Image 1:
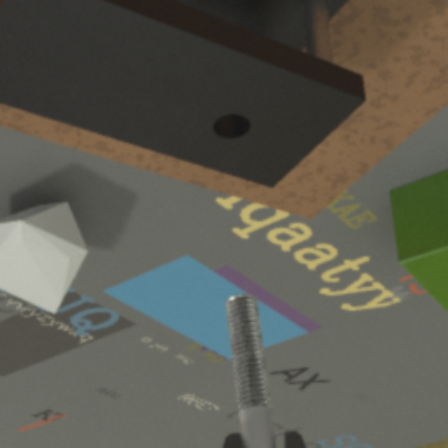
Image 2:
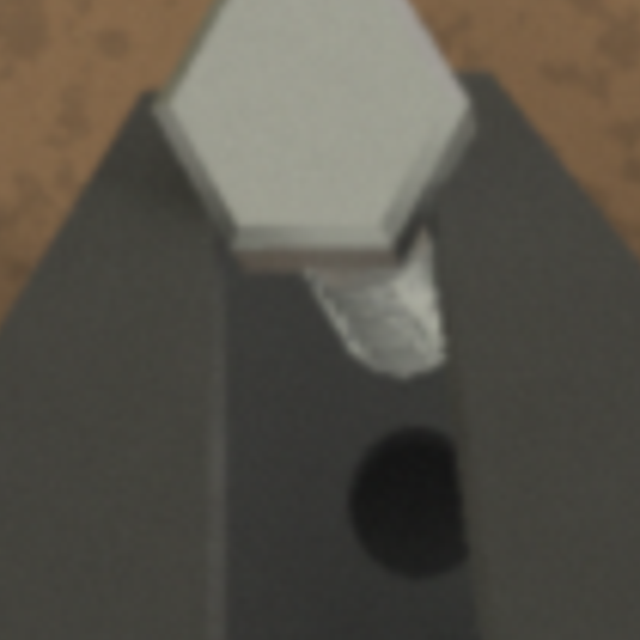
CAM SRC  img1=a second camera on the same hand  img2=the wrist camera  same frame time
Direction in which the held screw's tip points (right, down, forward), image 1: [-0.09, -0.91, 0.40]
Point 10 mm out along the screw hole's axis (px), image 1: (234, 169)
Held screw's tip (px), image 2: (401, 306)
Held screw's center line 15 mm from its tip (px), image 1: (250, 375)
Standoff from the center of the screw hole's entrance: 36 mm
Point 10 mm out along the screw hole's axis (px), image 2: (415, 479)
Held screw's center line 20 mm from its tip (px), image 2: (363, 222)
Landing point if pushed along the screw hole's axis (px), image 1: (231, 139)
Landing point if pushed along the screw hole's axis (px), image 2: (413, 417)
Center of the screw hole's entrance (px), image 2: (418, 502)
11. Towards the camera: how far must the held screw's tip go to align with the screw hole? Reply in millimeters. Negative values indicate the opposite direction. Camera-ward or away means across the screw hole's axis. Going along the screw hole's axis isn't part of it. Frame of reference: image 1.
4
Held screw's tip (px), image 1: (241, 301)
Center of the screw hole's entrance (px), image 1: (231, 126)
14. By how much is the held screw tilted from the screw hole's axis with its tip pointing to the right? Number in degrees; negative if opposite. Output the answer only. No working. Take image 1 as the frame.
-3.2
